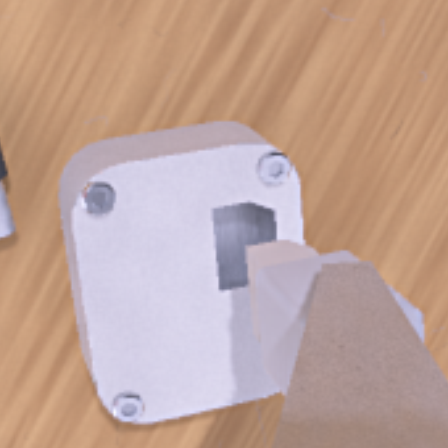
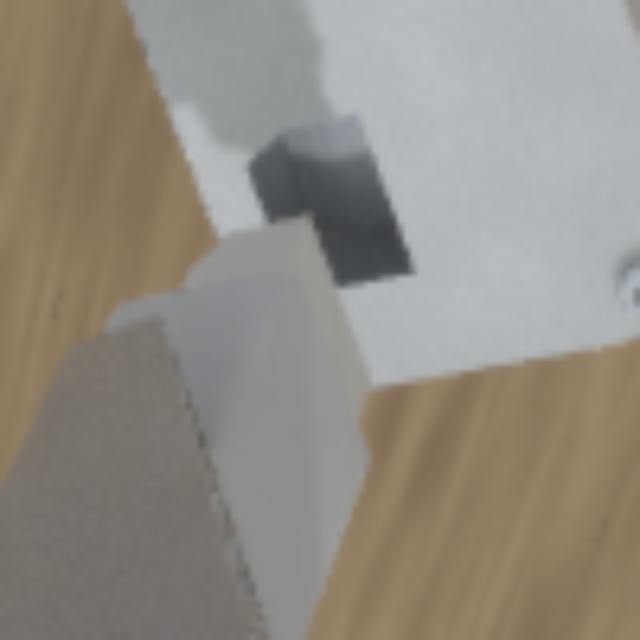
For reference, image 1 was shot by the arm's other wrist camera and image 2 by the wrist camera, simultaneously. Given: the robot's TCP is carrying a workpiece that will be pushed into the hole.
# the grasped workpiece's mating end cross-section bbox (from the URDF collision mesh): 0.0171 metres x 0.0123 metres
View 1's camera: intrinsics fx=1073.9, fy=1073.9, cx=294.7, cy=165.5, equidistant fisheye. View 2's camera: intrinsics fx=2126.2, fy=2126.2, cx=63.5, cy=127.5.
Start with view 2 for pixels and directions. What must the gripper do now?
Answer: It's lined up and straight, so slide it straight in.

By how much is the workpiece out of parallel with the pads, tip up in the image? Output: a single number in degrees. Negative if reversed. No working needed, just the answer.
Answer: 0
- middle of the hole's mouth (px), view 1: (246, 244)
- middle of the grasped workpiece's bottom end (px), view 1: (281, 284)
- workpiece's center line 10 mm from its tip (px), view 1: (301, 305)
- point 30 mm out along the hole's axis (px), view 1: (300, 303)
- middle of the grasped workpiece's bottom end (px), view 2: (277, 311)
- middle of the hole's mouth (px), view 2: (325, 207)
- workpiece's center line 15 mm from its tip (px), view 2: (235, 399)
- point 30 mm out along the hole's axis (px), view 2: (251, 362)
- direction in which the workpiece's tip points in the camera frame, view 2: [0.32, -0.41, 0.85]
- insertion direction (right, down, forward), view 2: [0.32, -0.41, 0.86]
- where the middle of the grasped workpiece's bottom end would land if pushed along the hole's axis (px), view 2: (327, 207)
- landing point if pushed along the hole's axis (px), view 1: (245, 244)
